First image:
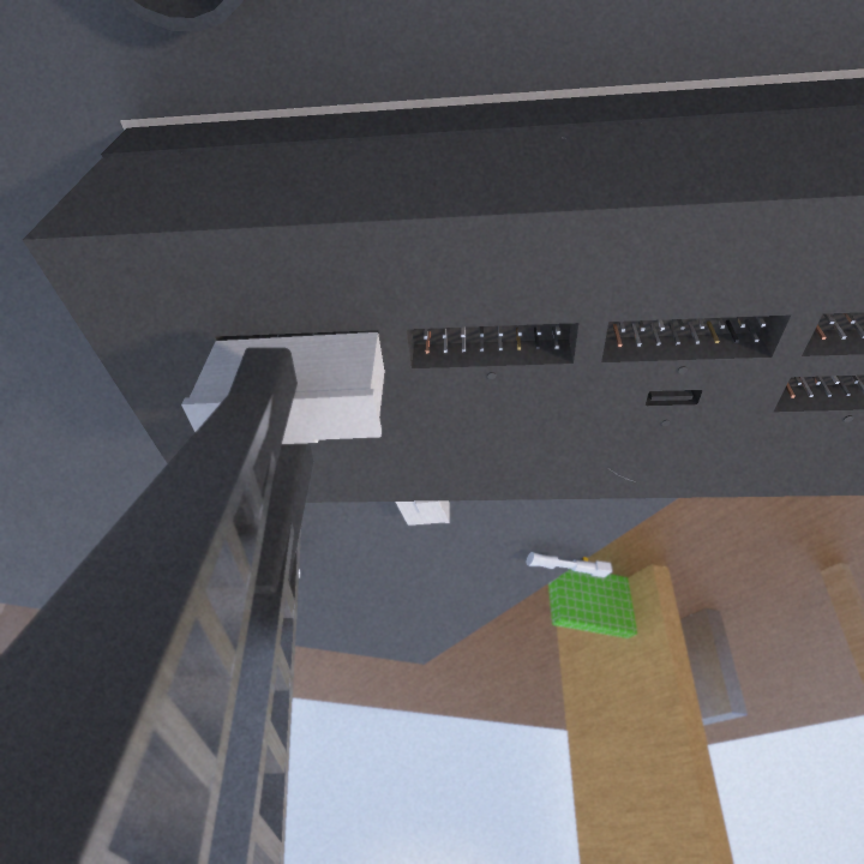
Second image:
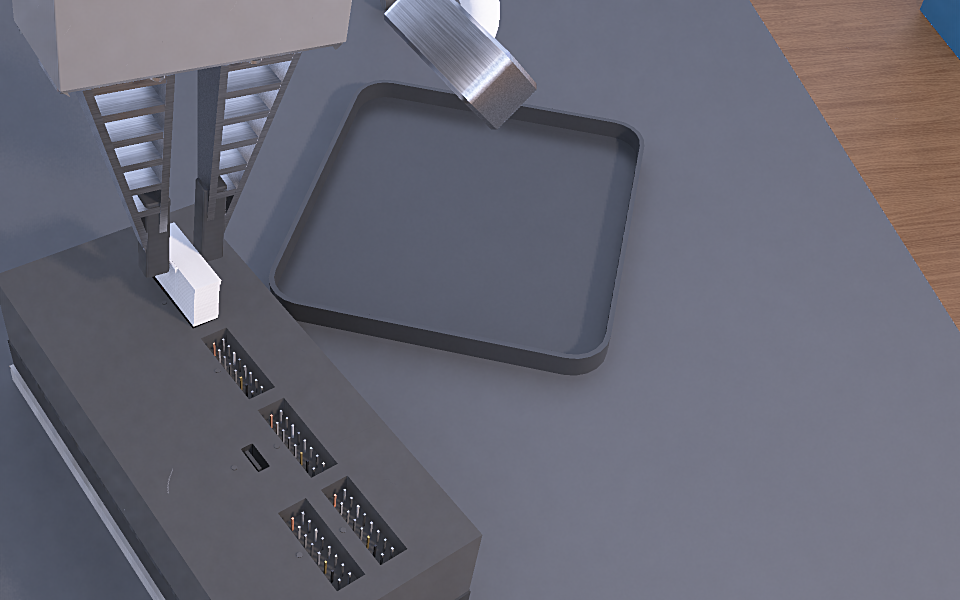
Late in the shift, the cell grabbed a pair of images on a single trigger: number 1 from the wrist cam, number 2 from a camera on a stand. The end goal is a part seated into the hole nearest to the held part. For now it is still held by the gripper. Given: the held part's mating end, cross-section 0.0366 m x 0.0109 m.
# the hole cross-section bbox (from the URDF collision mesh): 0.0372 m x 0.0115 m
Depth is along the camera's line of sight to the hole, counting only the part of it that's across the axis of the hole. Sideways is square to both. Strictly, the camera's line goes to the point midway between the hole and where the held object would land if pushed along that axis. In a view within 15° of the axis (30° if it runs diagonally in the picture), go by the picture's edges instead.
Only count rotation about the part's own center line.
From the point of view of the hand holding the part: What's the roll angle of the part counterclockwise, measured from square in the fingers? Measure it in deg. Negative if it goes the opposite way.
4

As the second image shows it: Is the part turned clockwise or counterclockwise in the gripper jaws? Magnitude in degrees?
Counterclockwise, 4°

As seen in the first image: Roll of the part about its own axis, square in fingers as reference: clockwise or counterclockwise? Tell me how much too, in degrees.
Counterclockwise, 4°
